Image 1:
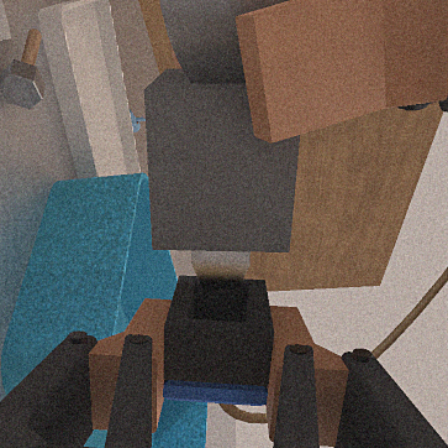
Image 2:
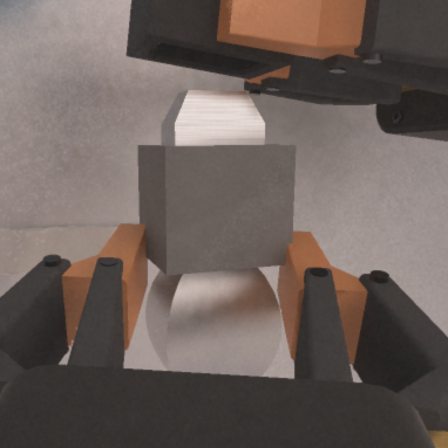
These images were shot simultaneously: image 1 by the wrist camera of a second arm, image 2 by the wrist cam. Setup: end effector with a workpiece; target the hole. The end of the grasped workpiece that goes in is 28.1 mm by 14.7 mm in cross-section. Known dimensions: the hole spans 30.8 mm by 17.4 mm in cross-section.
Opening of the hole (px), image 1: [220, 299]
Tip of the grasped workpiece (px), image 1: [221, 274]
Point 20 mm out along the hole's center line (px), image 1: [224, 232]
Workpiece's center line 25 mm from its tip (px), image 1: [223, 187]
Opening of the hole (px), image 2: [205, 60]
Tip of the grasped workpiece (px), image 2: [212, 92]
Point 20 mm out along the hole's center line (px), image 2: [197, 129]
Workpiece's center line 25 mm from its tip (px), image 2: [211, 176]
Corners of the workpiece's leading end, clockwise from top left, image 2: [178, 92], [188, 90], [247, 91], [234, 94]
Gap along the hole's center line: 8.6 mm
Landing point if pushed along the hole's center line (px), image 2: [215, 62]
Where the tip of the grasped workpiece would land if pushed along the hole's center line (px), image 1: [219, 303]
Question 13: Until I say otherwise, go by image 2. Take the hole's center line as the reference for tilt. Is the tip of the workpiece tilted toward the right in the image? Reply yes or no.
no
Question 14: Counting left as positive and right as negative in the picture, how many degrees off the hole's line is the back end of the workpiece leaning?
-7°
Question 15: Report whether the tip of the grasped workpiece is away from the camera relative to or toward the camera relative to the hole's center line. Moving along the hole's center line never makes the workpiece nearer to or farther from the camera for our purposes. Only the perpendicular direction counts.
Away
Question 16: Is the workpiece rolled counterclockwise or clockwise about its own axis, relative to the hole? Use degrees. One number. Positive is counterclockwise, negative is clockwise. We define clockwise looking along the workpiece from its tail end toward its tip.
0
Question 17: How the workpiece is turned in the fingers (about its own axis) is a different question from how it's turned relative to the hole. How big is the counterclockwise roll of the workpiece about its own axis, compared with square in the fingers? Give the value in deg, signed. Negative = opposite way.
-22
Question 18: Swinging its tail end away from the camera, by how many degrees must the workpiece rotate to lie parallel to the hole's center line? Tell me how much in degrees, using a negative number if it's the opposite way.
-5
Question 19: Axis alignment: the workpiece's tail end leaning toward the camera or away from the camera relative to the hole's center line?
Away
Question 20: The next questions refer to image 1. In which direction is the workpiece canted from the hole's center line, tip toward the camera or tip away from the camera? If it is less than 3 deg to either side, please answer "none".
Away
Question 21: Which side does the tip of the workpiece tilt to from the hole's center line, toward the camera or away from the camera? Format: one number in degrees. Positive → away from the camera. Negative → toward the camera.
8
